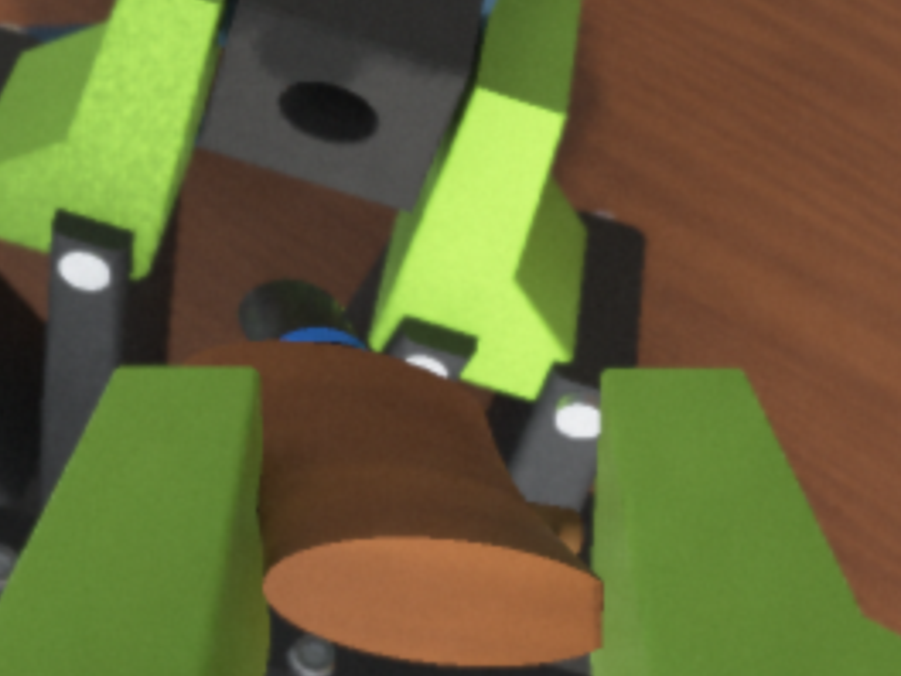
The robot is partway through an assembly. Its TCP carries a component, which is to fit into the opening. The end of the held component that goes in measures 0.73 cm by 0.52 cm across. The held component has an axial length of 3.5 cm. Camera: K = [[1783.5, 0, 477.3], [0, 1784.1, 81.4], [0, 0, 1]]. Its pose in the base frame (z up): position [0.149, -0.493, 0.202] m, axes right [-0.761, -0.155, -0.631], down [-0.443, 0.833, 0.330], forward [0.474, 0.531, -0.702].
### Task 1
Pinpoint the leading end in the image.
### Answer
[288, 313]
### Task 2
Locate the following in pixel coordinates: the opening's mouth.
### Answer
[328, 113]
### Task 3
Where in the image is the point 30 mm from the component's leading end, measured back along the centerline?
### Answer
[425, 551]
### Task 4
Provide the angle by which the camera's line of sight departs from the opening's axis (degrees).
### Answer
42°
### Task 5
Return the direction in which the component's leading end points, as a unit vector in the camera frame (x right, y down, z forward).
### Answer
[-0.33, -0.30, 0.90]
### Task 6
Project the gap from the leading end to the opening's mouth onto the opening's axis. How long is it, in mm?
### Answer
22.7 mm
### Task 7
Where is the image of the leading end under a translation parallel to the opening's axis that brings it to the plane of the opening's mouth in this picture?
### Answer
[348, 97]
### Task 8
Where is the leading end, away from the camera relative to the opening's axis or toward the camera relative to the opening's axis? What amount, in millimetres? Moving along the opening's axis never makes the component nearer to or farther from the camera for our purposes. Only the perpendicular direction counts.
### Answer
Toward, 2.2 mm
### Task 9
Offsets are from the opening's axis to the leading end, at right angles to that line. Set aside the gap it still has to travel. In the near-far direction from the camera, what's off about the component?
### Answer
It's too near the camera.
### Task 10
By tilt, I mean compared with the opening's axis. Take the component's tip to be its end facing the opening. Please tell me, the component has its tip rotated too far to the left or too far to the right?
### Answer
Too far to the left.
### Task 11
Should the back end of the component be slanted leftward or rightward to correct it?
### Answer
It should be slanted leftward.
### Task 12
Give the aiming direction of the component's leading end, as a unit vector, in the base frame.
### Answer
[0.81, 0.28, -0.52]
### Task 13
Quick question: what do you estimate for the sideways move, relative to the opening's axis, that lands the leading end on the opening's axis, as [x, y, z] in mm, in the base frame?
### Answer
[1.3, 2.0, 0.6]
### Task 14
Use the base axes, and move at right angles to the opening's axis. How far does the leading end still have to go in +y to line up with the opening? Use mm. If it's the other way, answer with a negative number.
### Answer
2.0
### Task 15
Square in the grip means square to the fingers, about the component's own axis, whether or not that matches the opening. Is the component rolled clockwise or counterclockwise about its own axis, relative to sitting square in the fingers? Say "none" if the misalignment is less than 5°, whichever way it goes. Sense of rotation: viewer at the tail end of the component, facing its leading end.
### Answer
Clockwise
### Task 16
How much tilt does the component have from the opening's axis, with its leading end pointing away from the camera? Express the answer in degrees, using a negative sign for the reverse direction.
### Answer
28
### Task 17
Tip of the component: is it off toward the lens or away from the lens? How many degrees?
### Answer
Away from the lens, 28°
